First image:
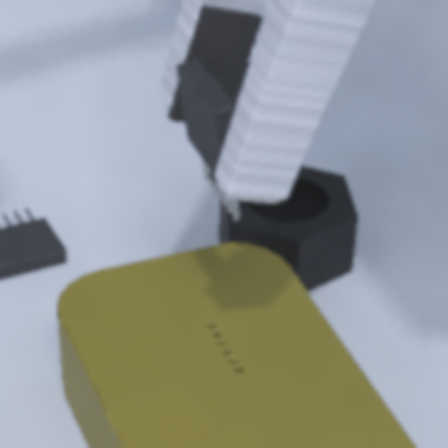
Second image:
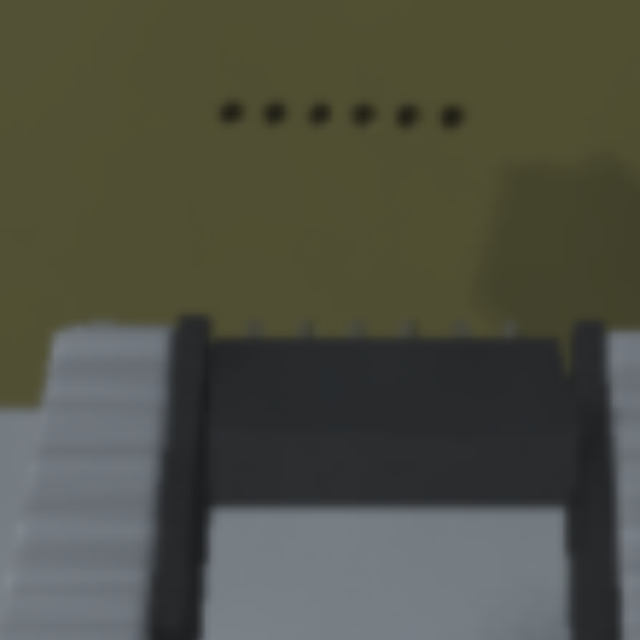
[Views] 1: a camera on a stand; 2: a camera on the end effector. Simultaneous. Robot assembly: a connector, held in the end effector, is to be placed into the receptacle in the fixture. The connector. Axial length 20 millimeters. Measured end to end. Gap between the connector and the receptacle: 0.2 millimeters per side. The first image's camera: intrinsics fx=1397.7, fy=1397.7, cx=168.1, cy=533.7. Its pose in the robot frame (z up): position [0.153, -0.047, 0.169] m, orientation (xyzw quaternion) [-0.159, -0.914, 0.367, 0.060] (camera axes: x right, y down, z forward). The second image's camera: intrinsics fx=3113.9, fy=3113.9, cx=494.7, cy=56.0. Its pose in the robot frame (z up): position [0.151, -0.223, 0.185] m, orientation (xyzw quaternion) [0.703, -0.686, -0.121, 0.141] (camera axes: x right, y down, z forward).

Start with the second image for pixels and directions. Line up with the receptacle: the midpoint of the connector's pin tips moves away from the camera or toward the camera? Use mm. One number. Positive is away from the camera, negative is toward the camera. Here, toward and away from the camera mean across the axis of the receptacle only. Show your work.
The second image: leading end at [383, 328], receptacle at [343, 116]
The first image: leading end at [221, 198], receptacle at [224, 347]
Let g be the gap along the axis, d the offset away from the second image's camera, and s the offset to the right in the second image
s ≈ 2.6 mm
In the second image it looks 10.4 mm out along the axis: 0.38 g + 0.92 d - 0.02 s = 10.4
In the first image it looks 23.2 mm out along the axis: 0.78 g + 0.22 d + 0.58 s = 23.2
Solving: g = 27.9 mm, d = -0.1 mm
Answer: 0.1

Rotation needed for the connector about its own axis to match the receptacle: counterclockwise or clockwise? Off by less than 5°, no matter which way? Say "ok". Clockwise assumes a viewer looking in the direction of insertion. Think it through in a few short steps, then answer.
Across its leading end, its midline runs from [246, 328] to [518, 328]
Matched to the receptacle, that would run from [246, 328] to [518, 328]
So it's rolled about 0°
Answer: ok

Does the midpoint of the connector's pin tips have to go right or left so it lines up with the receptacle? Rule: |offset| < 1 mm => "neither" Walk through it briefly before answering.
Leading end at [383, 328], receptacle at [343, 116]
Gap along the axis ≈ 27.8 mm
Pushed straight in, it lands at [388, 113]
Its miss has a component of 45.1 px right
Scale that way ≈ 17.36 px/mm
Offset = 45.1 / 17.36 = 2.6 mm
Answer: Left

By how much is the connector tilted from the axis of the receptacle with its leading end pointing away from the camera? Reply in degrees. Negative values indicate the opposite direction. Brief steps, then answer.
Leading end at [383, 328]
10 mm back along its center line: [388, 396]
If it were straight, that would be at [380, 424]
The difference has a component of 27.4 px toward the camera
At about 19.22 px/mm, that's 27.4 / 19.22 = 1.4 mm
Its back end leans asin(1.4 / 10) = 8° that way, so its leading end points away from the camera
Answer: 8
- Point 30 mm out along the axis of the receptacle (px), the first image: [229, 194]
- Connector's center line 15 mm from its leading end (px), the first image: [209, 112]
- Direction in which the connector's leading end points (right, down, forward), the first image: [0.15, 0.67, 0.72]
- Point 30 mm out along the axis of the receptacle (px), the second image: [328, 351]
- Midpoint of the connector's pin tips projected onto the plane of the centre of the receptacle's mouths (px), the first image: [218, 338]

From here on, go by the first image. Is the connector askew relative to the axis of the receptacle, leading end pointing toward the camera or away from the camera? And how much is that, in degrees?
Away, 1°
